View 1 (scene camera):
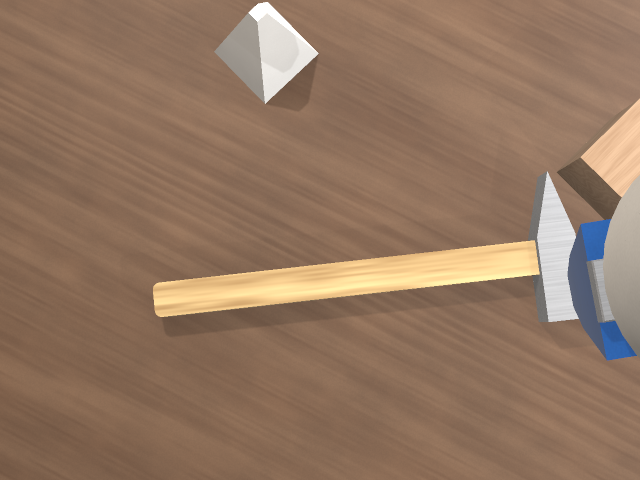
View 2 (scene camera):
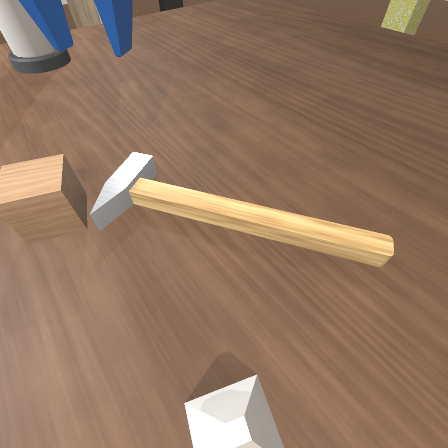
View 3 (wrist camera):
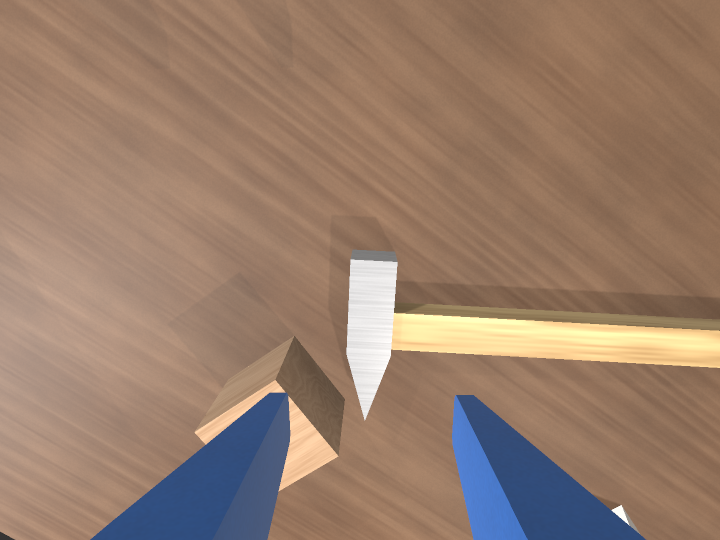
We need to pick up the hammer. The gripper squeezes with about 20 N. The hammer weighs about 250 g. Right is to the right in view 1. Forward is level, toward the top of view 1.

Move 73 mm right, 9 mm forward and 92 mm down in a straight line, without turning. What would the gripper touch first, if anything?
Nothing
